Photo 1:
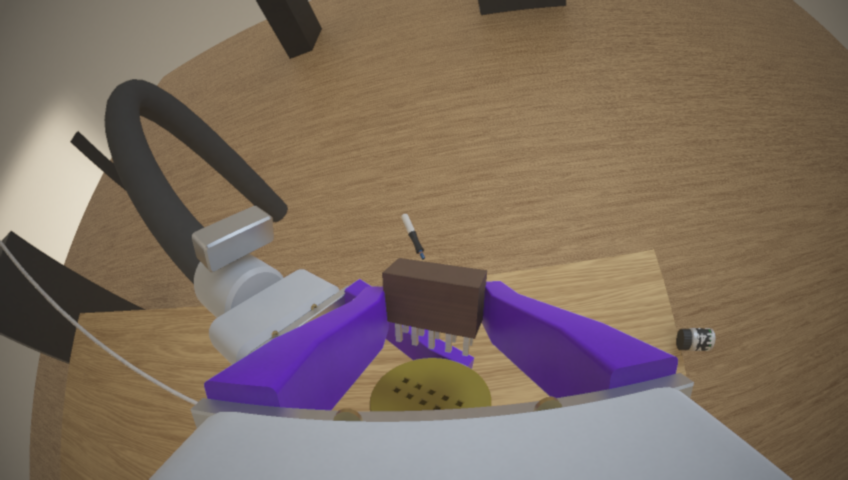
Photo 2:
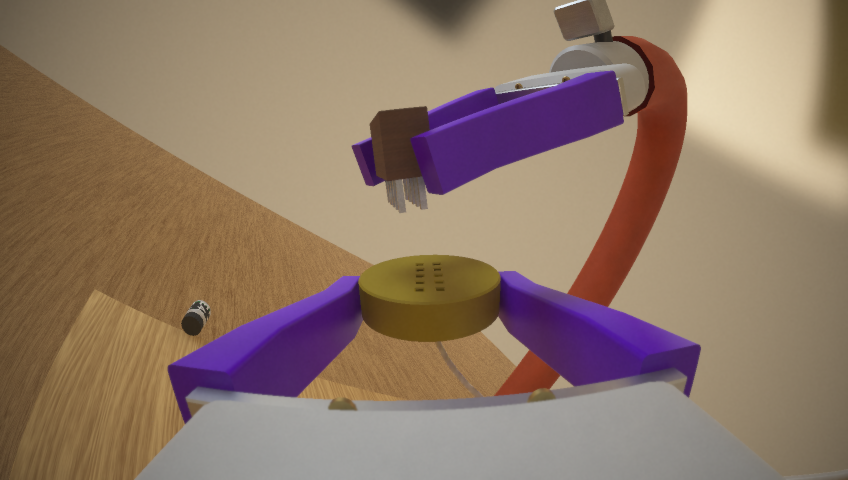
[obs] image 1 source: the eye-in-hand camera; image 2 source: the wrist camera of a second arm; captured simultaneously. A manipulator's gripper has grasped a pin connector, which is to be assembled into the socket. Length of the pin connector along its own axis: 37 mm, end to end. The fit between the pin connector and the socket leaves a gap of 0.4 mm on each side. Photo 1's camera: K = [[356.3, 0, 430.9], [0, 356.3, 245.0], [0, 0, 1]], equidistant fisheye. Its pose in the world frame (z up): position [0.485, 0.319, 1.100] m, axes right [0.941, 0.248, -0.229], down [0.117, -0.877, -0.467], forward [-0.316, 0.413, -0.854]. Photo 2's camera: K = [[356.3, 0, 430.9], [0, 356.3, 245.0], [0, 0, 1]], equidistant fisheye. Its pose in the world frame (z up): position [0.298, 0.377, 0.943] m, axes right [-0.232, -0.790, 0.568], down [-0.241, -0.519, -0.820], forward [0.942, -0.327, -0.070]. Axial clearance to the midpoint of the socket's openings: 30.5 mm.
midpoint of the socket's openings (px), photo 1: [427, 396]
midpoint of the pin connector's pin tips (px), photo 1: [434, 342]
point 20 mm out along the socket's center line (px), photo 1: [425, 369]
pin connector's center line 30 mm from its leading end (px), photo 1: [435, 285]
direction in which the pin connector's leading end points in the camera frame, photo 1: [0.00, 0.94, 0.35]
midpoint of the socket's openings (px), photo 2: [429, 275]
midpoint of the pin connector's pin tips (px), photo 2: [405, 205]
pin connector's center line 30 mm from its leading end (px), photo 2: [396, 131]
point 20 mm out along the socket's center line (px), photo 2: [427, 229]
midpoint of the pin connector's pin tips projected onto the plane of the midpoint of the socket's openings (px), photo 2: [408, 276]
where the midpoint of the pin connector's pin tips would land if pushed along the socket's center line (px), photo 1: [436, 385]

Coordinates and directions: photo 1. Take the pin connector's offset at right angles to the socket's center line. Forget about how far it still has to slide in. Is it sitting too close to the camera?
No

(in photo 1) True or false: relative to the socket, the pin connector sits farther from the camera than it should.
True

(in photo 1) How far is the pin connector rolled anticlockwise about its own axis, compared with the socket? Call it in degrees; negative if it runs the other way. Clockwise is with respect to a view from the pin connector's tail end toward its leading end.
+12

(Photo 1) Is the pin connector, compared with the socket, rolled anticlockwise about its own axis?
yes

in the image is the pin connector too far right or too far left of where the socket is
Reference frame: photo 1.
too far right

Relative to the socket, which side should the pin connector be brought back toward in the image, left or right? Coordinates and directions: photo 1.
Left

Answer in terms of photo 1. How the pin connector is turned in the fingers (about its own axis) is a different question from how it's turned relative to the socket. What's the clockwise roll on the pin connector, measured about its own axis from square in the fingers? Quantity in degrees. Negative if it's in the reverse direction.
+21

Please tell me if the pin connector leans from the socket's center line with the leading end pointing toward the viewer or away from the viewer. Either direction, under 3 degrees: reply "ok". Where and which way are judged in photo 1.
toward

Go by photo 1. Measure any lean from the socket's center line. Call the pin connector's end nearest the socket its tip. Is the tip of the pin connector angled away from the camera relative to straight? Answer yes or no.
no
